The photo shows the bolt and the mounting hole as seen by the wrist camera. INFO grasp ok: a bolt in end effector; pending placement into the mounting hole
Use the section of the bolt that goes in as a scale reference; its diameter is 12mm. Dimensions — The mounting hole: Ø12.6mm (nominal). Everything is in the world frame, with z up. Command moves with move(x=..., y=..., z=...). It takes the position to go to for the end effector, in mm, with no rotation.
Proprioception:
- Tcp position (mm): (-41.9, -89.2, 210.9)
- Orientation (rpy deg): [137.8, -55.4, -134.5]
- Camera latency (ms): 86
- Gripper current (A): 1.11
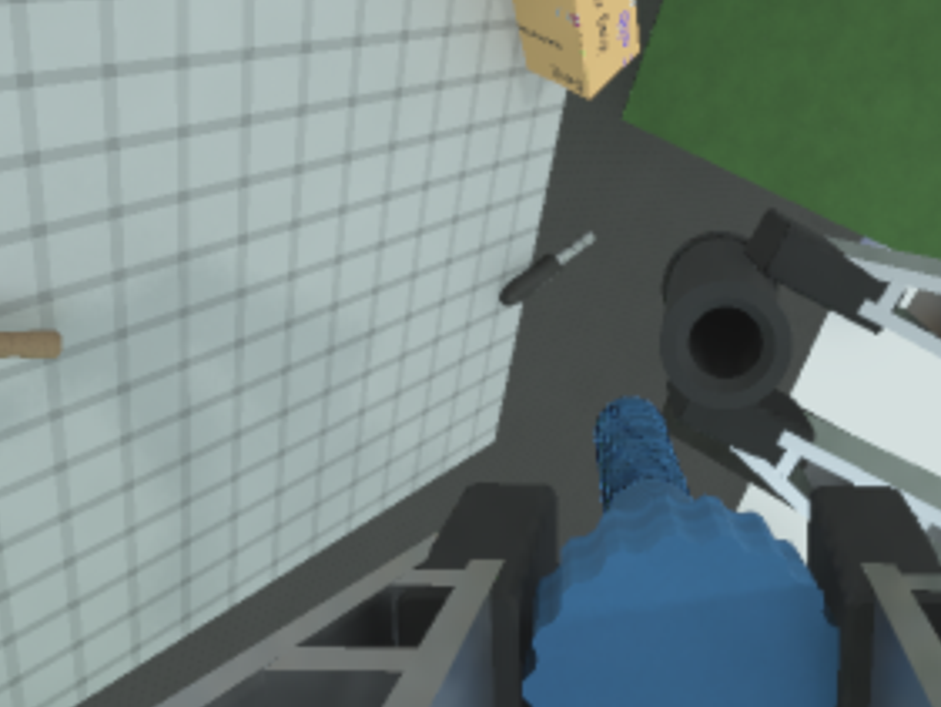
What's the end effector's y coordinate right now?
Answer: -89.2 mm
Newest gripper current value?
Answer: 1.11 A
